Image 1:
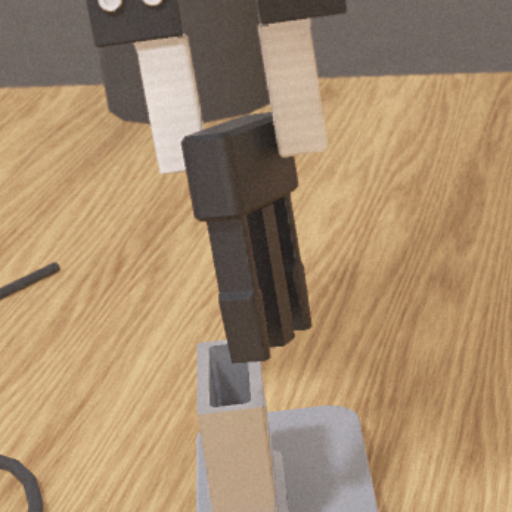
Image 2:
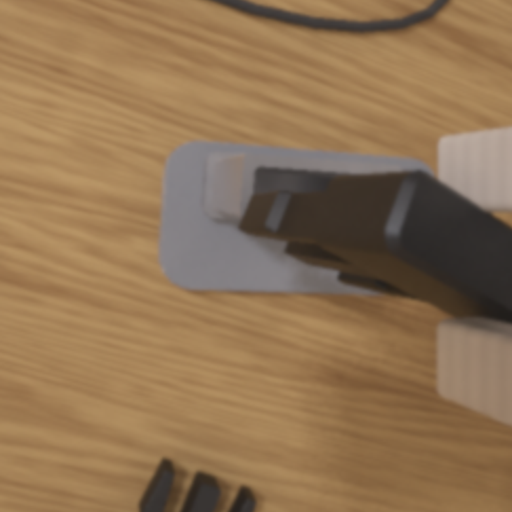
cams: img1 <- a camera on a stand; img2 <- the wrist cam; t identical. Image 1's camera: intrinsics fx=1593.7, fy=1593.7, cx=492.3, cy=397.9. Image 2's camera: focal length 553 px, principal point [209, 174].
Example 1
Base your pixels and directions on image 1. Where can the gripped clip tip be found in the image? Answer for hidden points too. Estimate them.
[273, 344]
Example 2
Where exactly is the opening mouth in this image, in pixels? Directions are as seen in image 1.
[228, 373]
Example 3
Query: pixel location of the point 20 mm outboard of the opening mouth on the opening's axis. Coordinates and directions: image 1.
[216, 287]
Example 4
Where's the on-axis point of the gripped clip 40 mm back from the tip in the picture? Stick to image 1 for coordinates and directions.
[240, 152]
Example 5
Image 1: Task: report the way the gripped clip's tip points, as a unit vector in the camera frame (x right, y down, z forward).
[0.13, 0.95, 0.27]
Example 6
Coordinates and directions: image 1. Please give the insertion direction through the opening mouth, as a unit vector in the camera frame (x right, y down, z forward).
[0.05, 0.89, 0.45]
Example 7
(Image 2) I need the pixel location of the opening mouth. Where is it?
[322, 190]
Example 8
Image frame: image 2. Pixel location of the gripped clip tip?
[301, 240]
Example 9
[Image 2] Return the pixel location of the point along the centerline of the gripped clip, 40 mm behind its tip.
[464, 260]
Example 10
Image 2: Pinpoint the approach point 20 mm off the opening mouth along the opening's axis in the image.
[366, 192]
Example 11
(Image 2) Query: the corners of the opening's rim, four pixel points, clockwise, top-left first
[254, 165], [390, 176], [388, 214], [251, 206]
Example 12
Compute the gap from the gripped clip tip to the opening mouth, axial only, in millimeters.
9 mm
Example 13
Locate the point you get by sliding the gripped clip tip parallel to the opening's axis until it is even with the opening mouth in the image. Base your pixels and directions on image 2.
[286, 236]
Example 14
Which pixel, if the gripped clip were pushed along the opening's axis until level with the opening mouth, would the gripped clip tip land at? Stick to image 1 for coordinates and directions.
[278, 382]
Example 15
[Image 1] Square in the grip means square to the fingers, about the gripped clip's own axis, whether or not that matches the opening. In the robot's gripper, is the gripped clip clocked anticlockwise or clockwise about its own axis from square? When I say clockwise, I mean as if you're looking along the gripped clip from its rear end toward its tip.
Clockwise
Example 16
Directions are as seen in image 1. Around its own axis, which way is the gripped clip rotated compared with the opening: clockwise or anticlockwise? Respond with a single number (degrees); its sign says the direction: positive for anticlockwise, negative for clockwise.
-22
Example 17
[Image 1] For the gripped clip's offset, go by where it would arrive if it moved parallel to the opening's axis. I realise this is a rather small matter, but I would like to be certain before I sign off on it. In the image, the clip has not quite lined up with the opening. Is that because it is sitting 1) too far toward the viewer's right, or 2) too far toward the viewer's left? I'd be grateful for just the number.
1
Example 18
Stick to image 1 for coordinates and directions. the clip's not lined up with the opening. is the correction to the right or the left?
to the left
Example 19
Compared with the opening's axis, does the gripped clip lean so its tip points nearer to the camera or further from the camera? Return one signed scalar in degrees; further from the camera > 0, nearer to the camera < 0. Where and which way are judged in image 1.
-11
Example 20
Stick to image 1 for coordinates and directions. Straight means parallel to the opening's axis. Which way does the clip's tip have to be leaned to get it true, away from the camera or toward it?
Away
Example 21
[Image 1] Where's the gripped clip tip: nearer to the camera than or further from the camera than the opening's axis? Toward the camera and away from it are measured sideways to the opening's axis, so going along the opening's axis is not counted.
Nearer
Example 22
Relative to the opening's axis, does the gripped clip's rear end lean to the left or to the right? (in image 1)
Left
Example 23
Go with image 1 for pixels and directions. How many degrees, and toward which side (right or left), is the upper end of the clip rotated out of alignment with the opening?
2° to the left
